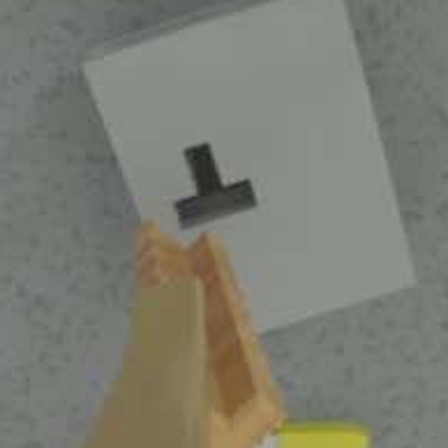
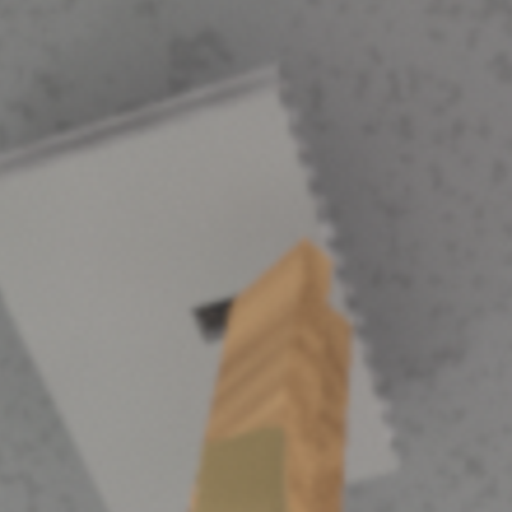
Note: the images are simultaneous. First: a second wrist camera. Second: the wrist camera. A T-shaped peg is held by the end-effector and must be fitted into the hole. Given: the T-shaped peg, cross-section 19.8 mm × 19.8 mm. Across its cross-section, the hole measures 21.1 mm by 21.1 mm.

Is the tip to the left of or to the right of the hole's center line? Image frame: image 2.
right

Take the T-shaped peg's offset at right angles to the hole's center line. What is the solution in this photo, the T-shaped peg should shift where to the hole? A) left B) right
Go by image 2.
A

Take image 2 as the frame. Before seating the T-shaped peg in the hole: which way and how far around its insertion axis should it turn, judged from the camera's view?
clockwise 27.9°

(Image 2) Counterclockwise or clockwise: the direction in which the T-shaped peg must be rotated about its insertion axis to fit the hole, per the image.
clockwise

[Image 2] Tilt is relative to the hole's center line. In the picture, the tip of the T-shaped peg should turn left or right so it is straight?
left

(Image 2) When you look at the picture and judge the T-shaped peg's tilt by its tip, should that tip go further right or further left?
The tip should go further left.

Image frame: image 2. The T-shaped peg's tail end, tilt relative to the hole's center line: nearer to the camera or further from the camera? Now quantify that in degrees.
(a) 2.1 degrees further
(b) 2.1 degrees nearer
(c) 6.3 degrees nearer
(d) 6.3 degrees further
d

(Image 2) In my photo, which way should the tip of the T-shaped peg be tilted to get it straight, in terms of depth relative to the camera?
Away from the camera

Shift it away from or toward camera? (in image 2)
Away
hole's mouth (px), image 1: [207, 182]
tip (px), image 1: [169, 249]
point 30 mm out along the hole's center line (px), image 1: [213, 227]
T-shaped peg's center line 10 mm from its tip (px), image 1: [172, 262]
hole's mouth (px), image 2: [257, 339]
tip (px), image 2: [306, 298]
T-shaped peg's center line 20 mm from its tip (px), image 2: [299, 357]
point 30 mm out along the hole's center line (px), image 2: [250, 414]
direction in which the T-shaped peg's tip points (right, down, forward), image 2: [0.08, -0.63, 0.77]
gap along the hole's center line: 10 mm
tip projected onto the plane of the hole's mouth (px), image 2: [306, 276]
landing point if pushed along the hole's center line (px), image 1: [169, 233]

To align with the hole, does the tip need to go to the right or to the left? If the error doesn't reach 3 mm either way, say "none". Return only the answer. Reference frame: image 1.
right
